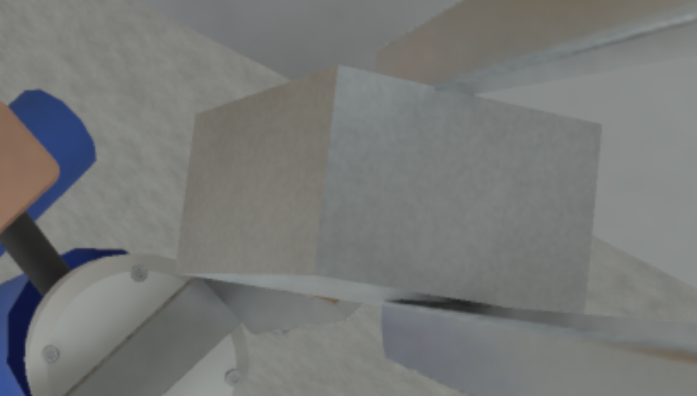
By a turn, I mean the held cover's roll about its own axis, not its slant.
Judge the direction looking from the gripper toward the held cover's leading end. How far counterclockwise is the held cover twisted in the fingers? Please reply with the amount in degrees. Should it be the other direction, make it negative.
-10
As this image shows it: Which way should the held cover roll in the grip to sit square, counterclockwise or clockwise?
Counterclockwise
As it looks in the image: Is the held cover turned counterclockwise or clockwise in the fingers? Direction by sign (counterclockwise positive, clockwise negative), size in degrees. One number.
-10
